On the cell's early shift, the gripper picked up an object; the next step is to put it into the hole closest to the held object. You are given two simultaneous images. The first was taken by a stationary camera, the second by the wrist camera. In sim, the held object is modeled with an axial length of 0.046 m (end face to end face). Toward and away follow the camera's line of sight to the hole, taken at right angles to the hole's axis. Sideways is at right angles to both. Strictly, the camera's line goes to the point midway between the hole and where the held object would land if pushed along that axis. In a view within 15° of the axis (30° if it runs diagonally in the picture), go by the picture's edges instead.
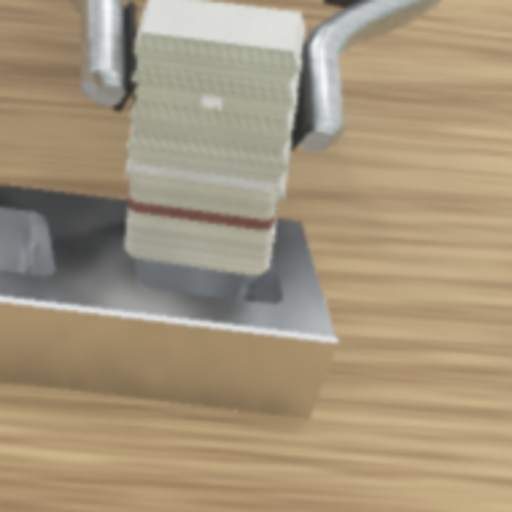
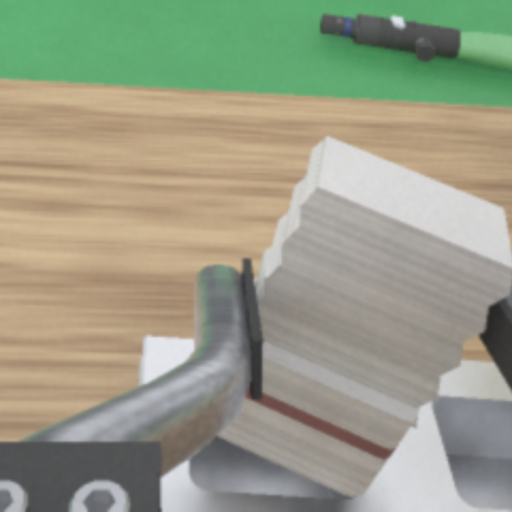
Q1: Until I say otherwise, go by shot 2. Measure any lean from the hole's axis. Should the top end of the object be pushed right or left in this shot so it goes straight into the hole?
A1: Left.
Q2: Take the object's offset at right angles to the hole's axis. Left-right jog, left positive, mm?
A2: 2.1 mm
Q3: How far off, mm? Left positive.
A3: -2.1 mm
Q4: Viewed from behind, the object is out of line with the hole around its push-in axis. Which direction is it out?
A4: Clockwise
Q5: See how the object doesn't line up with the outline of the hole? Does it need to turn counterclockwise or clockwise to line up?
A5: counterclockwise
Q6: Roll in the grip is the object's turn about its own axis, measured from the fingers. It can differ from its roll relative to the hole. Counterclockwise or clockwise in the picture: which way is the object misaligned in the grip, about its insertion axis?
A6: clockwise
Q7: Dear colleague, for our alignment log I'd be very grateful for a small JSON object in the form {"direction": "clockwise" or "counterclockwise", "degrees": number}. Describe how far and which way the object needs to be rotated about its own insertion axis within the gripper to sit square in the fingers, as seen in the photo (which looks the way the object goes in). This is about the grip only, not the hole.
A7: {"direction": "counterclockwise", "degrees": 15}
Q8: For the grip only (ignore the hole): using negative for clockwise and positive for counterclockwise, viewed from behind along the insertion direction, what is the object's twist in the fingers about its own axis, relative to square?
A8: -15°
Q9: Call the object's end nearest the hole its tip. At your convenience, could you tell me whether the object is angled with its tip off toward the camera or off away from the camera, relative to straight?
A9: Toward
